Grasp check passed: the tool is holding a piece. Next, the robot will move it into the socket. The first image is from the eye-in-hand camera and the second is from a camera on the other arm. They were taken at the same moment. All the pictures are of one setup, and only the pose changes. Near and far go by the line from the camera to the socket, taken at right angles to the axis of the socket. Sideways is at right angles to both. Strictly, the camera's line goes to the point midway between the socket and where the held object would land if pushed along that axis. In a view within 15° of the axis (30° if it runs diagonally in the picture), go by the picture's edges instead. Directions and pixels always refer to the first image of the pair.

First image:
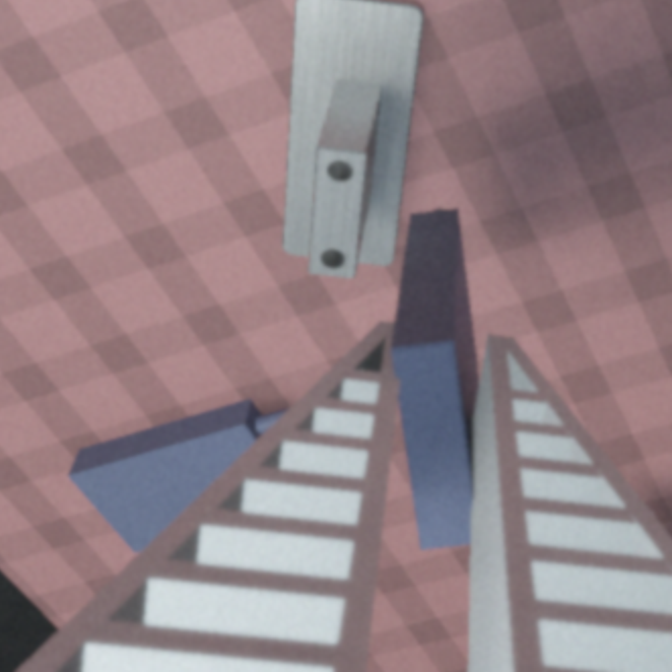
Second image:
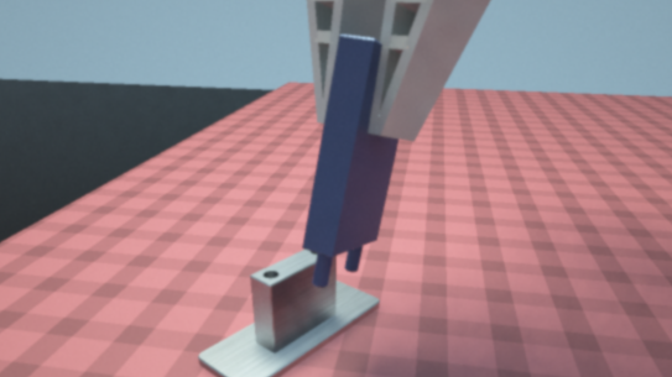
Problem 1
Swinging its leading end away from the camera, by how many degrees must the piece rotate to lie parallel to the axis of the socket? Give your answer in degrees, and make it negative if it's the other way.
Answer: -15.9
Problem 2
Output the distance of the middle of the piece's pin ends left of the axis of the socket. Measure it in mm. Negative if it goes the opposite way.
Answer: -24.0
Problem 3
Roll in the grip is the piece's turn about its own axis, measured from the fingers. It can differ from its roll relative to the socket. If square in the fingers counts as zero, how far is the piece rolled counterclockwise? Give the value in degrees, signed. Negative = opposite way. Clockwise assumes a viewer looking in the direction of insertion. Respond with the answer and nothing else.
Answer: 14.9
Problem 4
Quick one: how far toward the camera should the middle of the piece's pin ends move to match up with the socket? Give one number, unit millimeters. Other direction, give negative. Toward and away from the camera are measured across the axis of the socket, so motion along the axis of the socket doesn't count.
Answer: 5.2
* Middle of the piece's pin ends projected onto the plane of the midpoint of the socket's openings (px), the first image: [447, 252]

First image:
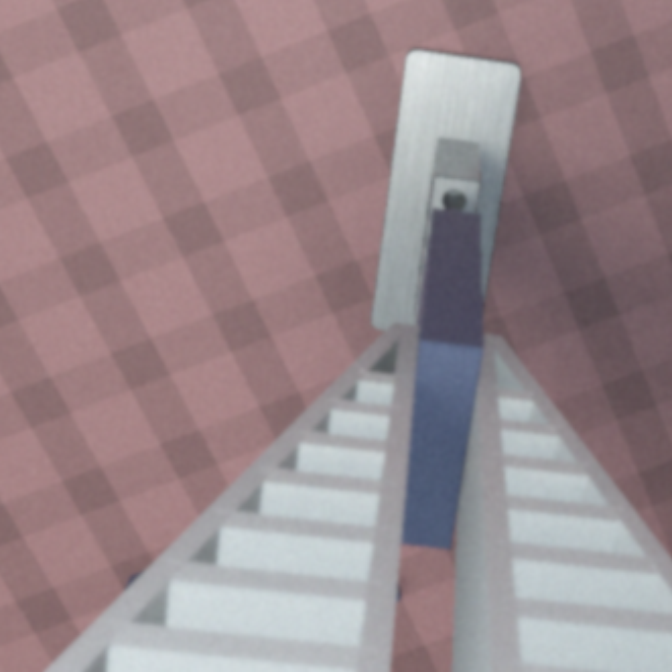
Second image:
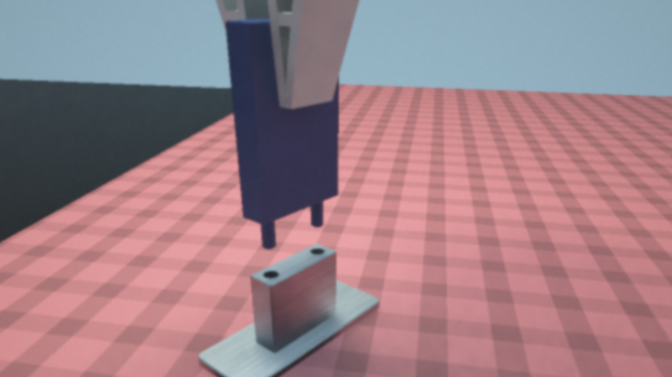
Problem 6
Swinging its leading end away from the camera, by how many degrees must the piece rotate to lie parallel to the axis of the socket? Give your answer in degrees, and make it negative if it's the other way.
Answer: 0.0
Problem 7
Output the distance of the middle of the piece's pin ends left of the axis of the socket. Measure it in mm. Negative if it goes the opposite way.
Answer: 0.0
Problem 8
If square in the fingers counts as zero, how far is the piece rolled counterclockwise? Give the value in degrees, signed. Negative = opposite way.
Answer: 0.0
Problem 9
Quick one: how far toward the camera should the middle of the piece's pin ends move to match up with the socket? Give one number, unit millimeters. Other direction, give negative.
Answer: 0.0
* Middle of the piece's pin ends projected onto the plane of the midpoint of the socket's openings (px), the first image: [446, 250]

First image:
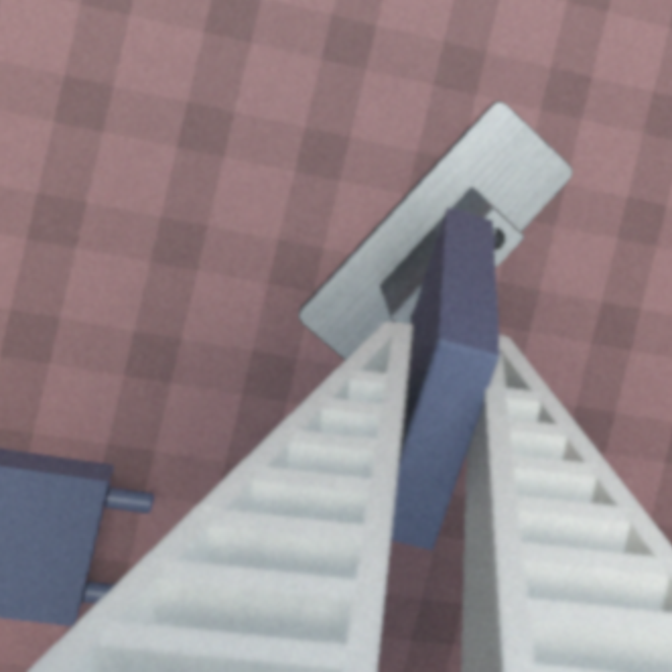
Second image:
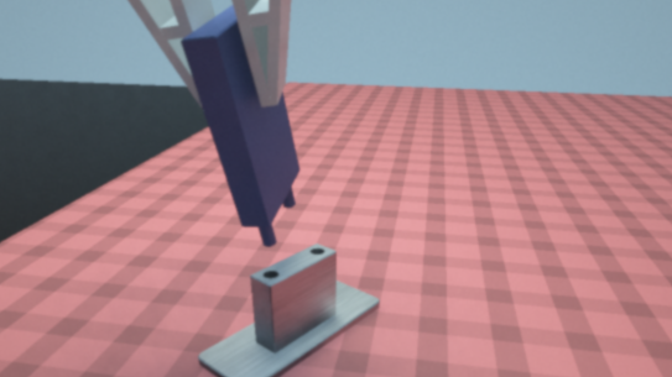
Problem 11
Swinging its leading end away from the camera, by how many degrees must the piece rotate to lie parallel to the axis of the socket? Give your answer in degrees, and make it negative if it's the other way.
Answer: 3.5
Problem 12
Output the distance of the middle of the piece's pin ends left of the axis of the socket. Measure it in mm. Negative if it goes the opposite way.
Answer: 1.4
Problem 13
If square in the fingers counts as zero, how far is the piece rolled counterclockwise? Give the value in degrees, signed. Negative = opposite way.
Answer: -8.9
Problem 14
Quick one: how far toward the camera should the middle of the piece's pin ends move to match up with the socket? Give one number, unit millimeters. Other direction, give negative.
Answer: -6.8
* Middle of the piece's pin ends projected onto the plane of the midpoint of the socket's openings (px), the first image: [437, 255]

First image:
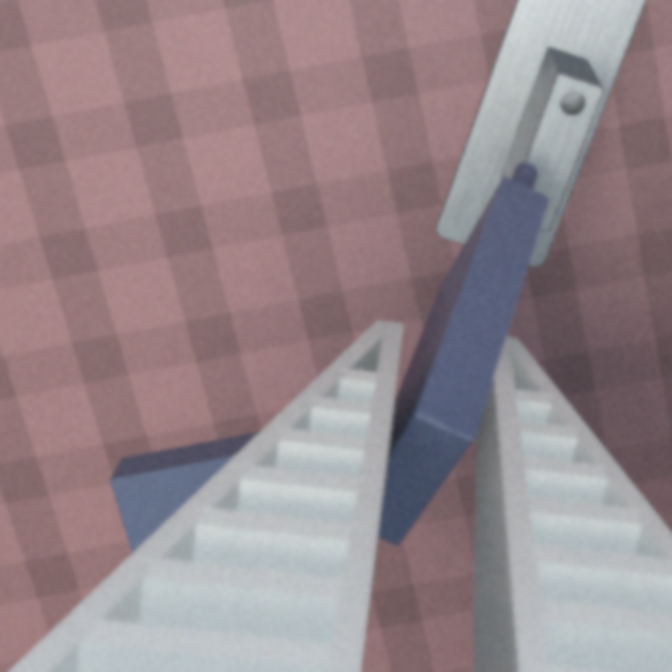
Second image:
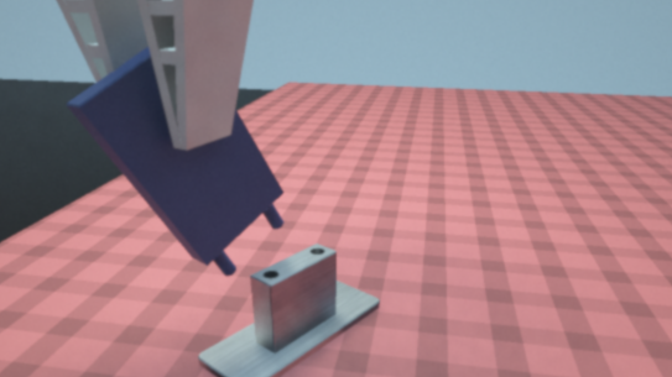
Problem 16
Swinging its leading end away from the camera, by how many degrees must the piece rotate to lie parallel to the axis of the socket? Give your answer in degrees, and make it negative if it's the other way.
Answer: 19.2
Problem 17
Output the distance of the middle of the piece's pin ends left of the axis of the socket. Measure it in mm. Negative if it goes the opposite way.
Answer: 11.6
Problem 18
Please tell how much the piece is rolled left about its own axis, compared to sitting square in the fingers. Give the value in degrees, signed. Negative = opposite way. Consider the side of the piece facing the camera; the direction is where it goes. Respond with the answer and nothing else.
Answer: -13.7
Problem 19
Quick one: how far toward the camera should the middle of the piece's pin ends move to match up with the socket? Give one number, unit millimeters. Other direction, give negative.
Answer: 6.6
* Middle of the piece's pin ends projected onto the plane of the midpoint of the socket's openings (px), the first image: [503, 194]
